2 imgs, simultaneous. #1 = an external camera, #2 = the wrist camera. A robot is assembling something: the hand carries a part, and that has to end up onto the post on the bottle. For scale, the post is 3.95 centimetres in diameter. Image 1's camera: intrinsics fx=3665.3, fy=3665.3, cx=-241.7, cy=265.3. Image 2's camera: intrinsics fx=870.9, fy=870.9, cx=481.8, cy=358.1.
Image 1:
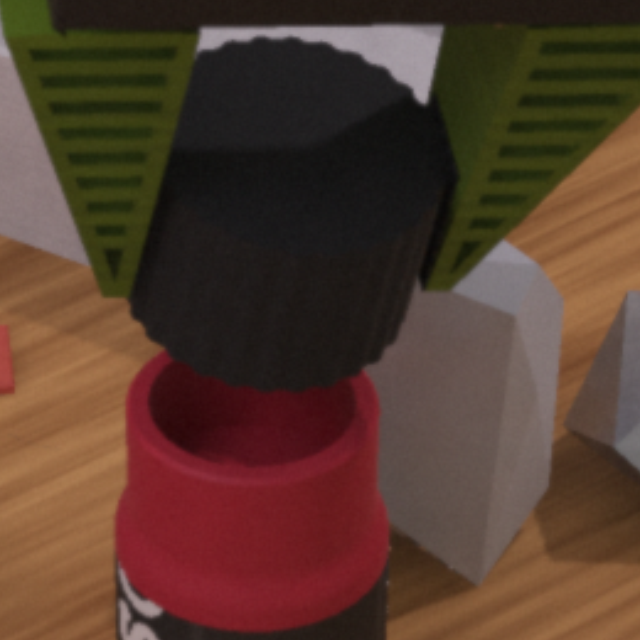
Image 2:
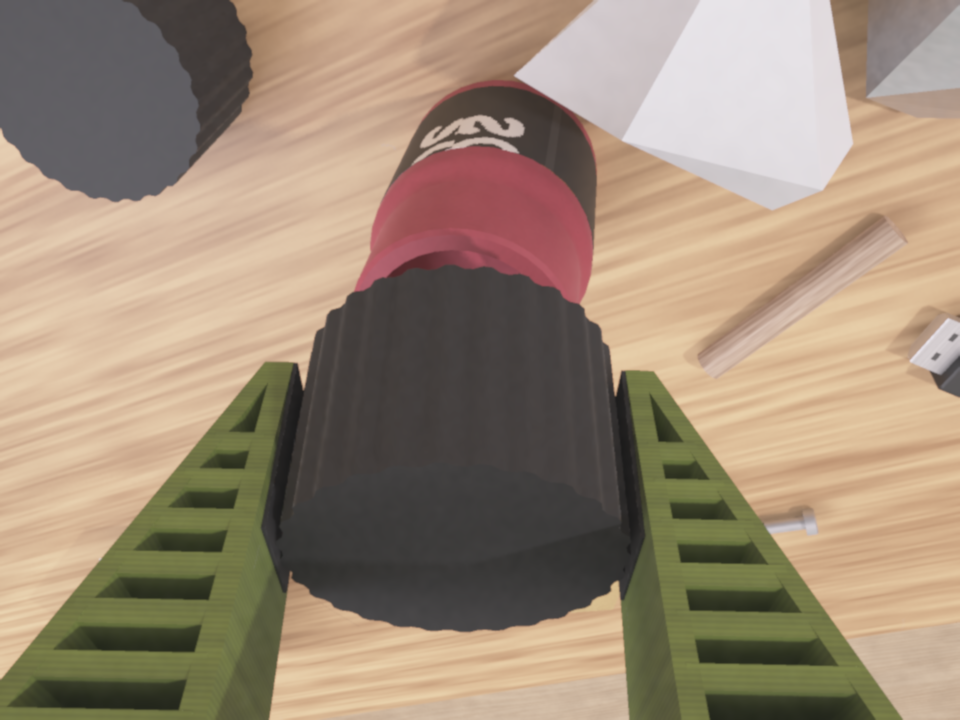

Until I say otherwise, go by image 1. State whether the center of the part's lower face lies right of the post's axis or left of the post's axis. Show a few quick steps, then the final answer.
Leading end at (262, 280), post at (251, 401)
Gap along the axis ≈ 18.8 mm
Pushed straight on, it lands at (261, 376)
Its miss has a component of 9.1 px right
Scale that way ≈ 6.43 px/mm
Offset = 9.1 / 6.43 = 1.4 mm
Answer: Right
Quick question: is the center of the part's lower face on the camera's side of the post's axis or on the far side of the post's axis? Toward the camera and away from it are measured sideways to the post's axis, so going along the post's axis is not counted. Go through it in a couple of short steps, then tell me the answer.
Image 1: leading end at (262, 280), post at (251, 401)
Image 2: leading end at (461, 373), post at (461, 332)
Let g be the gap along the axis, d the offset away from image 1's camera, and s the offset to the right in image 1
s ≈ 1.4 mm
In image 1 it looks 18.6 mm out along the axis: 0.78 g + 0.62 d = 18.6
In image 2 it looks 6.0 mm out along the axis: 0.59 g - 0.81 d + 0.01 s = 6.0
Solving: g = 18.8 mm, d = 6.3 mm
Answer: Far side
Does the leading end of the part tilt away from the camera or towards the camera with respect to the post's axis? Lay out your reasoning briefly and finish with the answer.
Leading end at (262, 280)
30 mm back along its center line: (295, 147)
If it were straight, that would be at (263, 120)
The difference has a component of 21.9 px towards the camera
At about 3.8 px/mm, that's 21.9 / 3.8 = 5.8 mm
Its rear end leans asin(5.8 / 30) = 11° that way, so its leading end points away from the camera
Answer: Away
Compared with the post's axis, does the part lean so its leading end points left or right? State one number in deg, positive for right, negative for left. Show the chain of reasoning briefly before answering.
Leading end at (262, 280)
30 mm back along its center line: (295, 147)
If it were straight, that would be at (263, 120)
The difference has a component of 32.1 px right
At about 6.77 px/mm, that's 32.1 / 6.77 = 4.7 mm
Its rear end leans asin(4.7 / 30) = 9° that way, so its leading end points left
Answer: -9
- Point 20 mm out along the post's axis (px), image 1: (252, 299)
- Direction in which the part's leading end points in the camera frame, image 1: [-0.06, 0.66, 0.75]
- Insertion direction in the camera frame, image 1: [0.07, 0.80, 0.59]
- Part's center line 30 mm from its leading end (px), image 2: (454, 553)
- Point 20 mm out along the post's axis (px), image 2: (442, 406)
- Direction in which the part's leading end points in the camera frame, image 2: [0.01, -0.76, 0.65]
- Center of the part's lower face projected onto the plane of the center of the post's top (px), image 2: (477, 305)
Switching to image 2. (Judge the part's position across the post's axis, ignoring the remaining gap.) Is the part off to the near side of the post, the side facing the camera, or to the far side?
near
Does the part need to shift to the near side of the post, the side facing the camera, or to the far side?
far
